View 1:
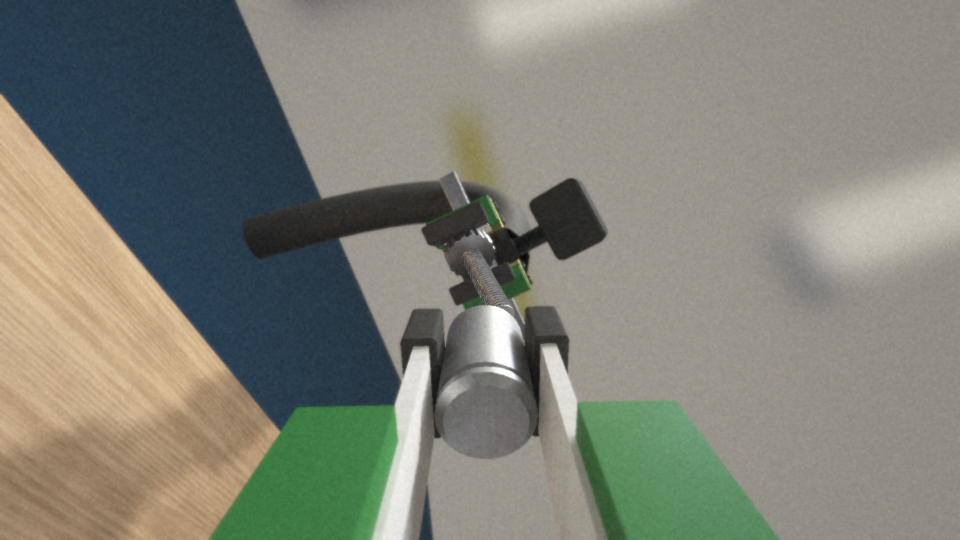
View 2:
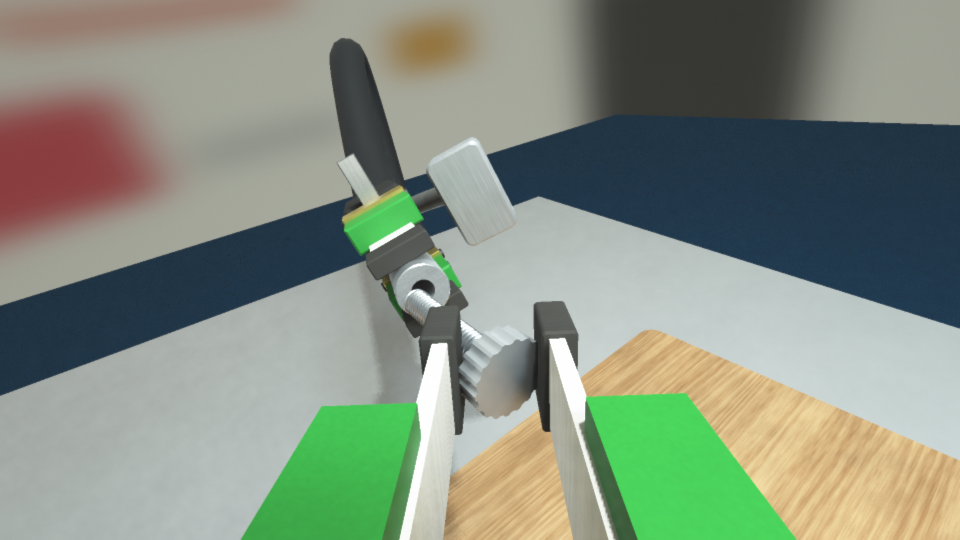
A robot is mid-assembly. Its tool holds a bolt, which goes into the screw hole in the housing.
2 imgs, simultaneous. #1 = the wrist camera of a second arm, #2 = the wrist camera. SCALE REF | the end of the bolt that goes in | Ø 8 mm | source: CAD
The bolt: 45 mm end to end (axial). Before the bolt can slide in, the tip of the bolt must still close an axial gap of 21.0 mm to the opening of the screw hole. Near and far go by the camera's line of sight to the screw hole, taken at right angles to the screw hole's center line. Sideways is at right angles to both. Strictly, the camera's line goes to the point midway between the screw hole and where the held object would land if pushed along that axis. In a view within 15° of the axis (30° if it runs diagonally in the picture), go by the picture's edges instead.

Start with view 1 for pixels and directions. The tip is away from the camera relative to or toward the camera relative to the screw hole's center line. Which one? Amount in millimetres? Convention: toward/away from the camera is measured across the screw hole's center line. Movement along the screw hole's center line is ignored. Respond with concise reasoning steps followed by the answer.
View 1: tip at (502, 316), screw hole at (484, 339)
View 2: tip at (415, 301), screw hole at (423, 290)
Let g be the gap along the axis, d the offset away from view 1's camera, and s the offset to the right in view 1
s ≈ 5.5 mm
In view 1 it looks 6.8 mm out along the axis: 0.46 g - 0.89 d + 0.05 s = 6.8
In view 2 it looks -3.4 mm across the axis (right is positive): -1.0 d = -3.4
Solving: g = 20.8 mm, d = 3.4 mm
Answer: Away, 3.4 mm
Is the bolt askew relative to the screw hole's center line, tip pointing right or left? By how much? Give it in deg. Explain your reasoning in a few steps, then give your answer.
Tip at (502, 316)
30 mm back along its center line: (477, 267)
If it were straight, that would be at (498, 283)
The difference has a component of 20.0 px left
At about 2.7 px/mm, that's 20.0 / 2.7 = 7.4 mm
Its back end leans asin(7.4 / 30) = 14° that way, so its tip points right
Answer: Right, 14 degrees
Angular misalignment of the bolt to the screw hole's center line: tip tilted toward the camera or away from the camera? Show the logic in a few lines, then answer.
Tip at (502, 316)
30 mm back along its center line: (477, 267)
If it were straight, that would be at (498, 283)
The difference has a component of 19.1 px toward the camera
At about 2.56 px/mm, that's 19.1 / 2.56 = 7.5 mm
Its back end leans asin(7.5 / 30) = 14° that way, so its tip points away from the camera
Answer: Away
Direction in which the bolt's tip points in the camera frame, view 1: [0.27, 0.51, -0.82]
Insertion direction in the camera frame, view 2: [-0.28, -0.24, 0.93]
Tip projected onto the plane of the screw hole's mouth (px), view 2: (407, 282)
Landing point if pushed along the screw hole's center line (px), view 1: (506, 349)
